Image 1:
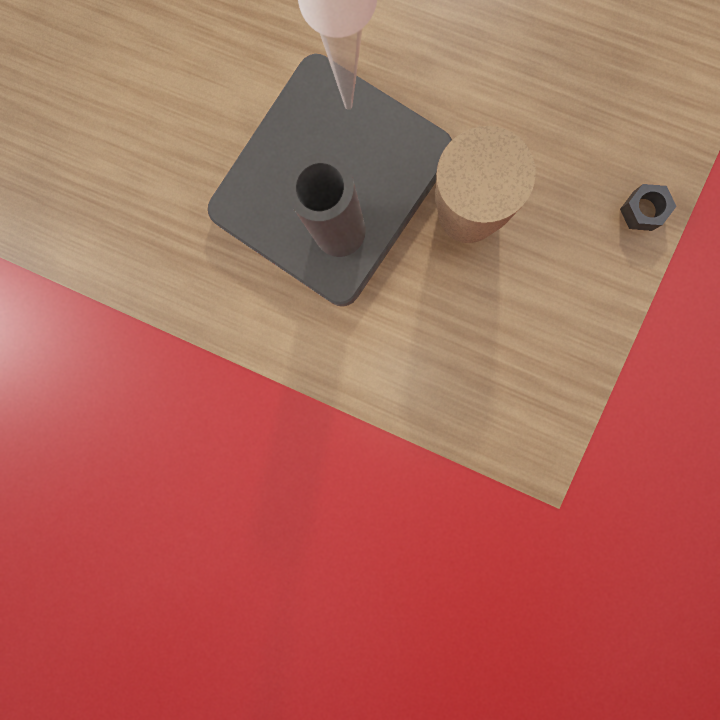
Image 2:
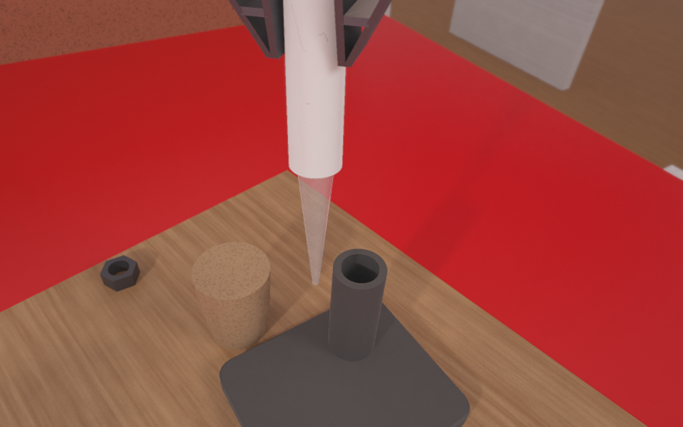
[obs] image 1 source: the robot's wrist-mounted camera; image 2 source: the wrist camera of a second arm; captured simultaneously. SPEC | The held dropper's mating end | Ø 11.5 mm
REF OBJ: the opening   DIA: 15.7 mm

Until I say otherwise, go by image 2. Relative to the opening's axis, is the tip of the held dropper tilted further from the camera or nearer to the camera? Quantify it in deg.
nearer, 6°
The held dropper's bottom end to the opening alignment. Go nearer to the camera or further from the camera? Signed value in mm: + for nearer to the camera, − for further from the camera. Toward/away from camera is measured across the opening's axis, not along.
-17
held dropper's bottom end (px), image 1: (348, 105)
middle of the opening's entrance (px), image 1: (319, 187)
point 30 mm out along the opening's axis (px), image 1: (300, 144)
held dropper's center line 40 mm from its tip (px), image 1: (340, 24)
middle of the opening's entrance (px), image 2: (360, 268)
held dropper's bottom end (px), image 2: (315, 282)
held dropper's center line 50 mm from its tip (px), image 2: (315, 161)
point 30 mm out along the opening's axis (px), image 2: (367, 211)
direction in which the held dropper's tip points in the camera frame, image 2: [-0.03, 0.81, 0.58]
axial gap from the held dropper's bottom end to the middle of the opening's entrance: 9 mm
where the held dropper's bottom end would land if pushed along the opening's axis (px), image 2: (315, 298)
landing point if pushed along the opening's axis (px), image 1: (351, 120)
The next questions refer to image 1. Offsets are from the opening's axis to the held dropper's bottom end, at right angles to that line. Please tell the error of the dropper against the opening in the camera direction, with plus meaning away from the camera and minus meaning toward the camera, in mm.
+17 mm
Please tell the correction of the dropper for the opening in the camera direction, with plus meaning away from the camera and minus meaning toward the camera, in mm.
-17 mm
